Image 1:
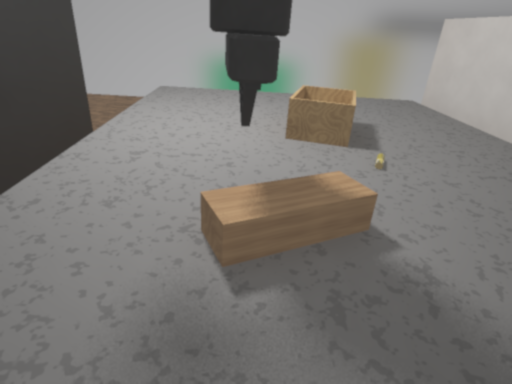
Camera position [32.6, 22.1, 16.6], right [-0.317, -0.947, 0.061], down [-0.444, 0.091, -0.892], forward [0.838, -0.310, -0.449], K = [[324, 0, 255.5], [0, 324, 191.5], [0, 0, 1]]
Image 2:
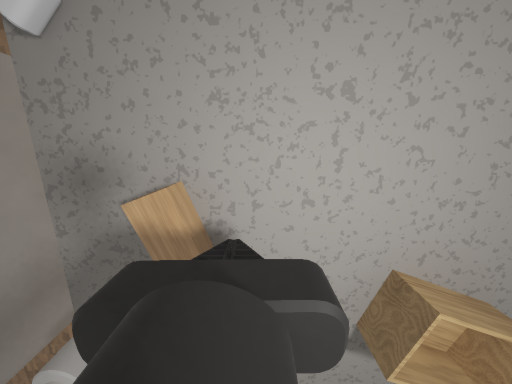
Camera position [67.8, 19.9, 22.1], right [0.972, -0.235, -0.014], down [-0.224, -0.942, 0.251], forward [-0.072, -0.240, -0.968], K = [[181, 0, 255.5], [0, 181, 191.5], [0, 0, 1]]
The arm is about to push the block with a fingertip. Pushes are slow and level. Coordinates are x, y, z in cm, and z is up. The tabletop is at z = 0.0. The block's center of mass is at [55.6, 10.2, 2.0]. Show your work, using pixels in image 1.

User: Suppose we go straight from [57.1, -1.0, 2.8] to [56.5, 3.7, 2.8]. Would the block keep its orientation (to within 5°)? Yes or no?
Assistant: Center of mass: [289, 211]
Path: [383, 186] to [347, 193]
Looking along the push, its line passes 0.1 cm right of the center of mass.
That leaves almost no lever to turn it.
Answer: Yes
